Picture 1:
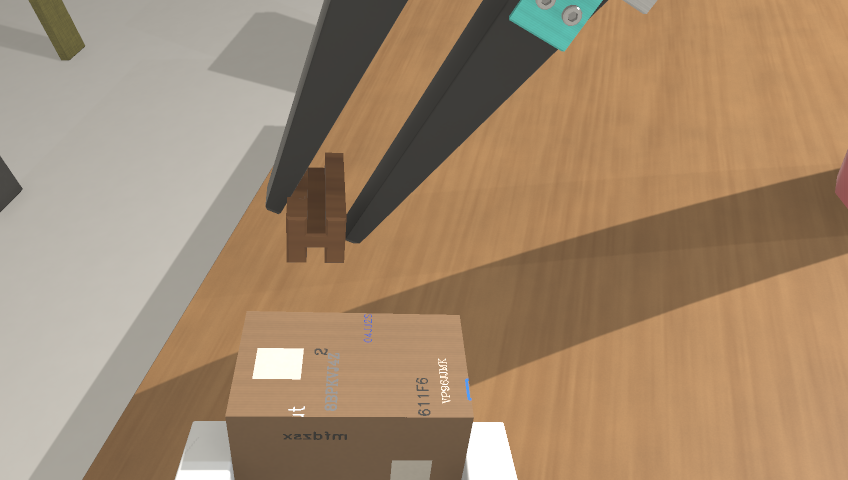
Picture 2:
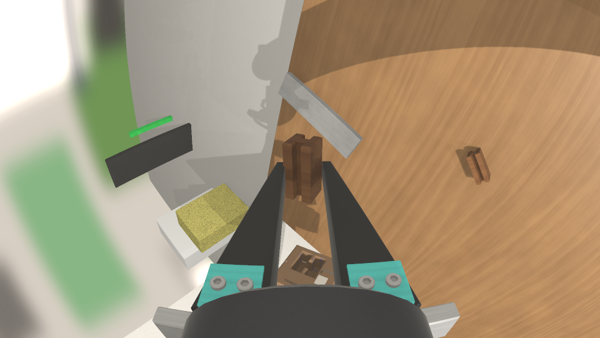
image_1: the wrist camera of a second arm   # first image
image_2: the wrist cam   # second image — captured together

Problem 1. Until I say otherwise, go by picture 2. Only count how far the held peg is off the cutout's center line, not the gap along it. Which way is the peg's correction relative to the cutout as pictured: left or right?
Right
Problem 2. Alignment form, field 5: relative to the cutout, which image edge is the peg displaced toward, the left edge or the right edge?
Left edge
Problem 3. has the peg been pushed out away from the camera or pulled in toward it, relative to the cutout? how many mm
pushed out away from the camera, 5.7 mm
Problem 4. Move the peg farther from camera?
No
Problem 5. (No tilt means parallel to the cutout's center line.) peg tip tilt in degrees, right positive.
3
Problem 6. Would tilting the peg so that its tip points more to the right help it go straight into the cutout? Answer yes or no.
no
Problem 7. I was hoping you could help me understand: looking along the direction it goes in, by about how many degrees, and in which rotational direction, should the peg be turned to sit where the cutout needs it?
2° clockwise
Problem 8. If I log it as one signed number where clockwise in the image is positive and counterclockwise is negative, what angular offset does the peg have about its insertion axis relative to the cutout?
-2°
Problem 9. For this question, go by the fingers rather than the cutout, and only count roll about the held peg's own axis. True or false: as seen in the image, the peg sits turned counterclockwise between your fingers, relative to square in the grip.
False
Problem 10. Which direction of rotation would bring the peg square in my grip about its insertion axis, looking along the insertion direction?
Counterclockwise
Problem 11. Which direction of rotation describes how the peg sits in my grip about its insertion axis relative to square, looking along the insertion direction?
Clockwise
